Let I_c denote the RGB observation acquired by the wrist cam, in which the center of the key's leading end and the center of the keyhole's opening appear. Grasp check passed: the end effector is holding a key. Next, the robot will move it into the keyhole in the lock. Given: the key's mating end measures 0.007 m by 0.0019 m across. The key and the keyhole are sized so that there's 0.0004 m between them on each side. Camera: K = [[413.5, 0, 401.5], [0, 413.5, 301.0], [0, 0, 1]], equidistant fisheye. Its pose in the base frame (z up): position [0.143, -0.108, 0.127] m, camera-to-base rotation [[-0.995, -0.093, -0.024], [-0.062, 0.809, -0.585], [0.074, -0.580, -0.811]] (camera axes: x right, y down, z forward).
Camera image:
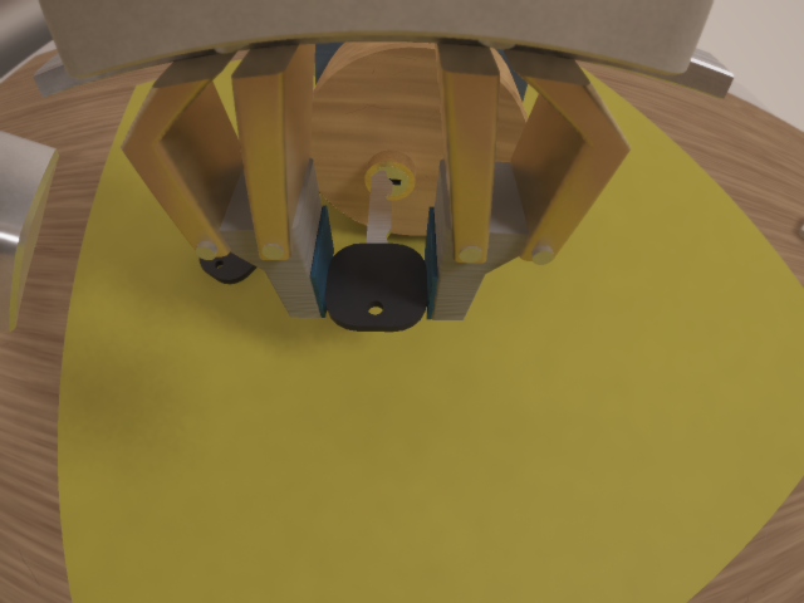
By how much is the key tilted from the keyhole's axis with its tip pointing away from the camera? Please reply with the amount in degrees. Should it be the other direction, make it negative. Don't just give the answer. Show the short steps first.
If it were straight, the key would be seen about 37° from end-on
It's seen about 40° from end-on
Its rear end leans 40 - 37 = 3° away from the camera, so its tip points towards the camera
Answer: -3
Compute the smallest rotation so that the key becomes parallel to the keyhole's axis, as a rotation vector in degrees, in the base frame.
[3, 0, -3]
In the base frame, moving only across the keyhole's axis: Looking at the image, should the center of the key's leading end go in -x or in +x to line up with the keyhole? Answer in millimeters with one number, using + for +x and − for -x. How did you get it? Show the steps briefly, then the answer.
Move right ≈ 2.7 mm, along [-1.00, 0.00, -0.07]
Move away from the camera ≈ 5.4 mm, along [0.07, 0.00, -1.00]
x: 2.7 × -1.0 + 5.4 × 0.07 = -2.3 mm
Answer: -2.3
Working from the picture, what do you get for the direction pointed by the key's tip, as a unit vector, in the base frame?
[0.06, -1.00, 0.05]
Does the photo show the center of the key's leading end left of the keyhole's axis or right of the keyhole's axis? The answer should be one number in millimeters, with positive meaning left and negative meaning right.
2.7
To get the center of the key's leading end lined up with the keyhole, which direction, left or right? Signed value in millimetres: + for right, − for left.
2.7
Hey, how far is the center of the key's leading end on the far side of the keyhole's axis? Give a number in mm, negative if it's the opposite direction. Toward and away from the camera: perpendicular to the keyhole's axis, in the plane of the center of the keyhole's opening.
-5.4
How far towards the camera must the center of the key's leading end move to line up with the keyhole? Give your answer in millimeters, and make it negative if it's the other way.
-5.4
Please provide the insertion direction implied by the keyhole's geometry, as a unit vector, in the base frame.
[0.00, -1.00, 0.00]
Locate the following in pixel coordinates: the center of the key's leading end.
(382, 172)
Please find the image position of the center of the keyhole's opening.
(389, 181)
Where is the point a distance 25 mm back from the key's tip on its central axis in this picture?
(379, 227)
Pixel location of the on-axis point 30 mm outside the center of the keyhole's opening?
(381, 243)
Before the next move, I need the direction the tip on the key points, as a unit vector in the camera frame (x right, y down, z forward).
[0.01, -0.84, 0.54]
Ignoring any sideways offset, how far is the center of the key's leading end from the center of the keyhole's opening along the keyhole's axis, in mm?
2.8 mm
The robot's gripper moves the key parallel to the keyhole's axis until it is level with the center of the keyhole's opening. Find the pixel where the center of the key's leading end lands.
(383, 168)
